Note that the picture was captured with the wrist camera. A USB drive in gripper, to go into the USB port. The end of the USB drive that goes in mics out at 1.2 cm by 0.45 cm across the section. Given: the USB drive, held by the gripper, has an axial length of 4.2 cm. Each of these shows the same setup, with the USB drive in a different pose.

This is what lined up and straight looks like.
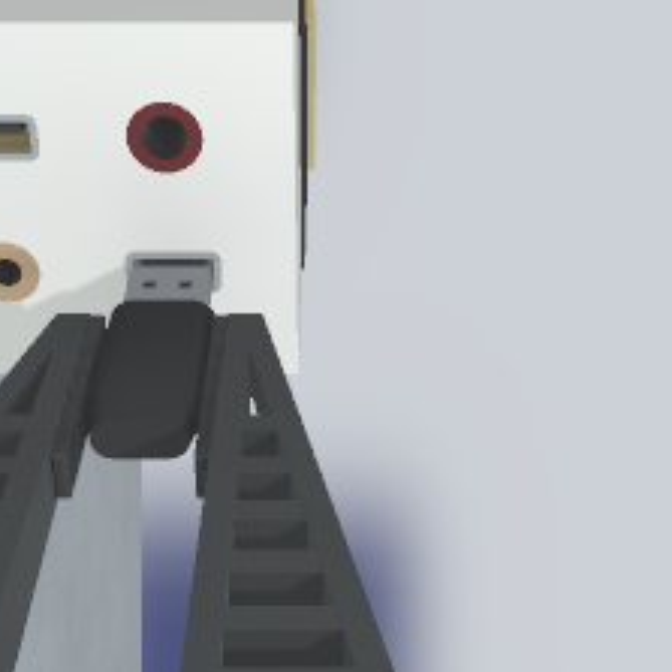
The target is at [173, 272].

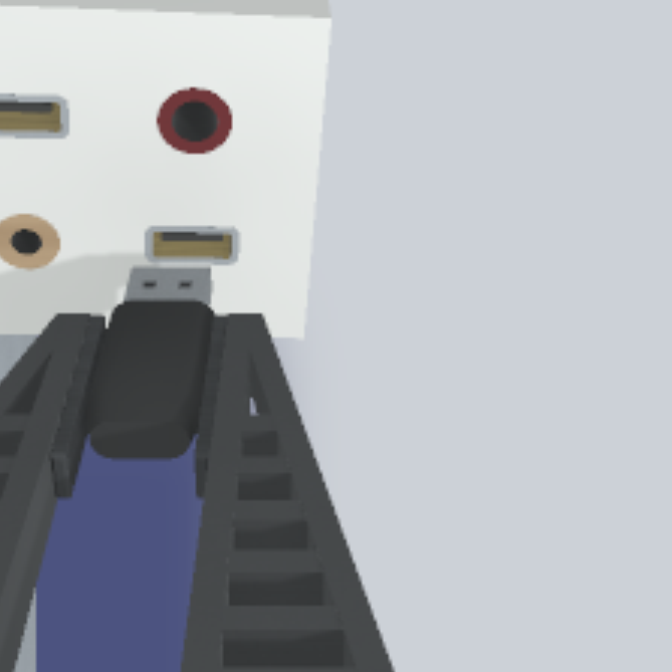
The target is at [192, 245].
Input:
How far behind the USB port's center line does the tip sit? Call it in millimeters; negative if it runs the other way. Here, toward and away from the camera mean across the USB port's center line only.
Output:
-0.1
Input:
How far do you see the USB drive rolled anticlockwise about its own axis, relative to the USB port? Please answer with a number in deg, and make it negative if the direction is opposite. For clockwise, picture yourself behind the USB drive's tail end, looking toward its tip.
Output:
4
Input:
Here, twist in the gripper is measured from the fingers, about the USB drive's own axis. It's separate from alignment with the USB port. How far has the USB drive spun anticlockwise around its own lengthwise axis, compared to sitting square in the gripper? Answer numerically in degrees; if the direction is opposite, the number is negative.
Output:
0
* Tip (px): [172, 279]

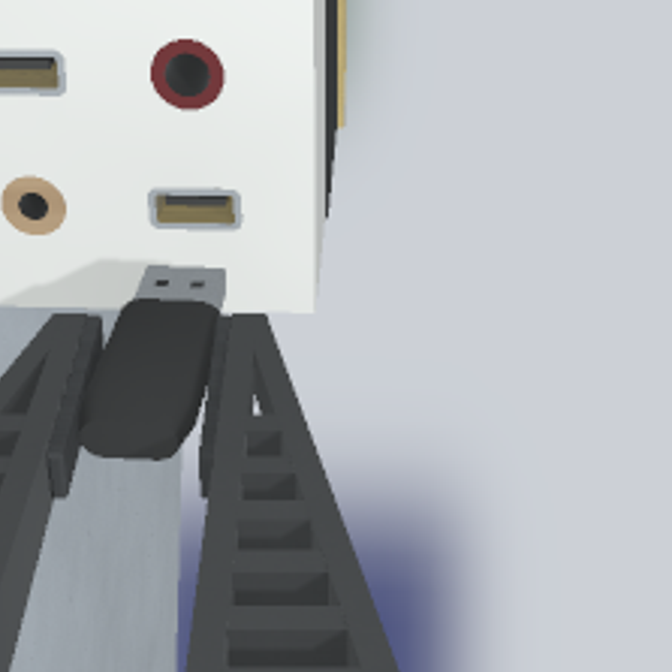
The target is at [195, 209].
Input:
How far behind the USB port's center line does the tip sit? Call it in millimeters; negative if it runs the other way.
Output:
5.4
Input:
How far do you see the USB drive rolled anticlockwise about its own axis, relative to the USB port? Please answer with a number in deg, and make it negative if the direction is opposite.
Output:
0
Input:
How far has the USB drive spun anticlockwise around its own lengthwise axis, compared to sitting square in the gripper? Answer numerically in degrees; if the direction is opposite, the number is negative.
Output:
0
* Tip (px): [187, 278]

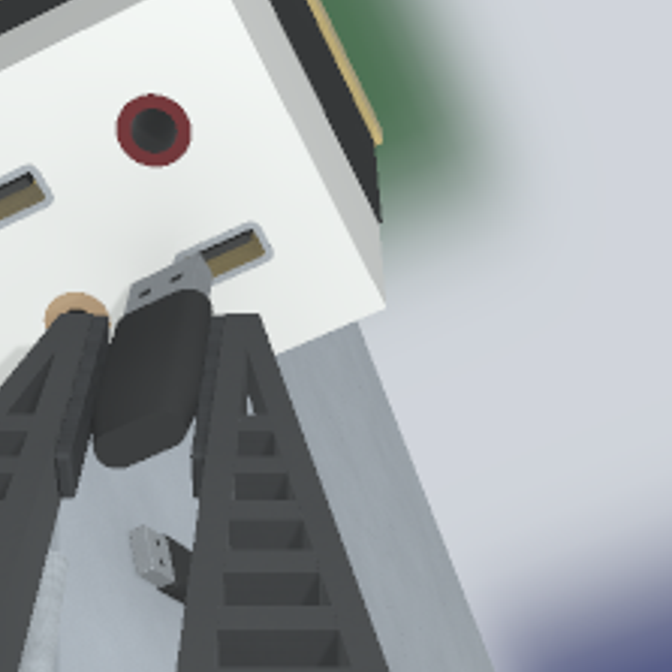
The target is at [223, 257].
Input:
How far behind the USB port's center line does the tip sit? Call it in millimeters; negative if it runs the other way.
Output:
4.4
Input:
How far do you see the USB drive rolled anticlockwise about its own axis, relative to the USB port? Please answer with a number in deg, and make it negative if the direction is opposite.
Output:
2
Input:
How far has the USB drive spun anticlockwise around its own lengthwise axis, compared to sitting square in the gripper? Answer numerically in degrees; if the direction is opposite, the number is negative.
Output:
27
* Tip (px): [172, 279]

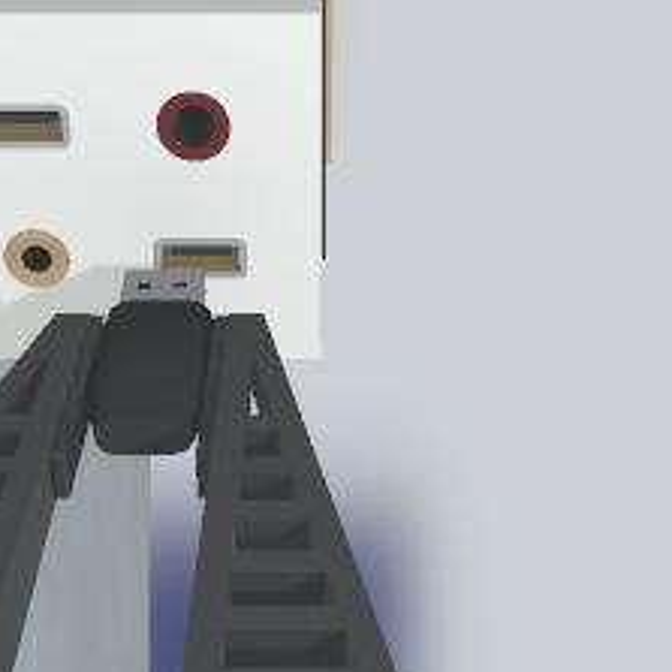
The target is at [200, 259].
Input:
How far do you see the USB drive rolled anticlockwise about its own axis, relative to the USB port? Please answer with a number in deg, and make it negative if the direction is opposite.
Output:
0
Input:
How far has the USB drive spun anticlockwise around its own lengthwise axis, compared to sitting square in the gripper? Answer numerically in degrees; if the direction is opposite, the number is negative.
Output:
0
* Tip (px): [165, 281]

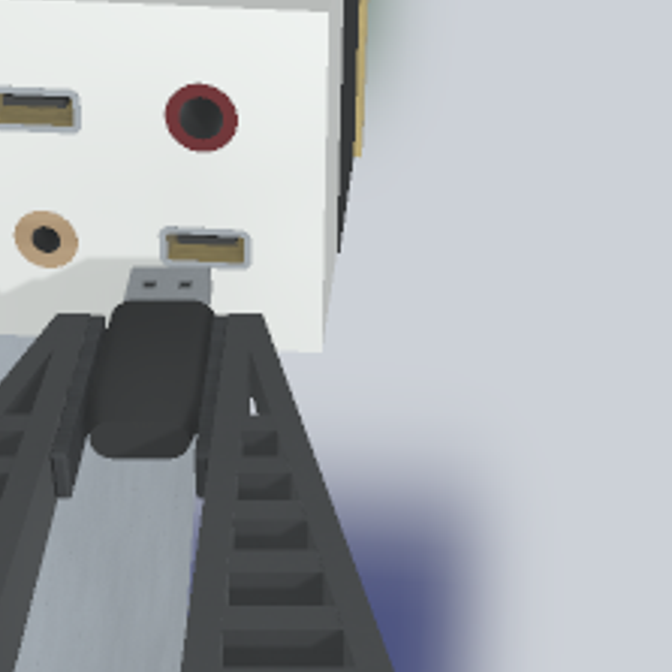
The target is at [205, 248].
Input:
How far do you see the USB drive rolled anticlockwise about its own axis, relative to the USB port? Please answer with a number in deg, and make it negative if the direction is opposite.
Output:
1
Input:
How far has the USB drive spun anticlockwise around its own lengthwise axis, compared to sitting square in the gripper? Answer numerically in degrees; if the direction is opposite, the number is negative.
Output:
0
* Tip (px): [172, 279]

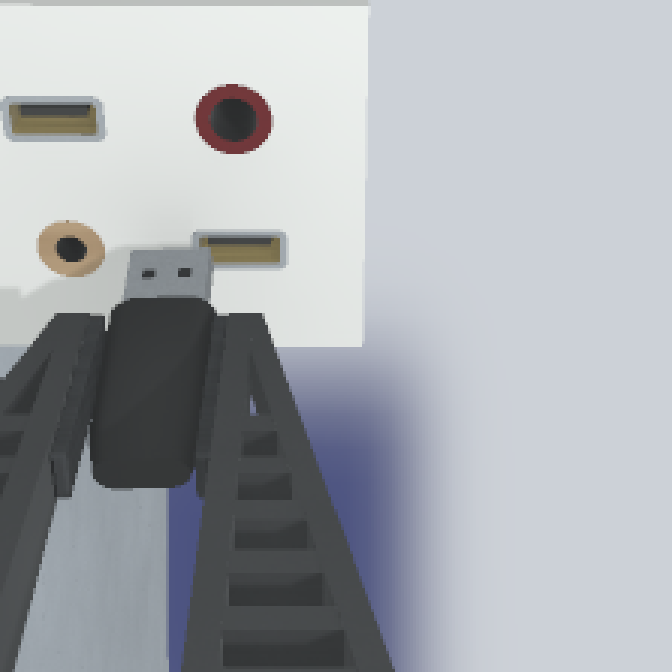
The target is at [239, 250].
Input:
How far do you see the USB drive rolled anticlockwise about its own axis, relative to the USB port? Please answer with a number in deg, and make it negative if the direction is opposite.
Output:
4
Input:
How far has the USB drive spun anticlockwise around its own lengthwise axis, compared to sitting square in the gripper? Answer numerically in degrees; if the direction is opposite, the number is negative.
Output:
4
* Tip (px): [172, 259]
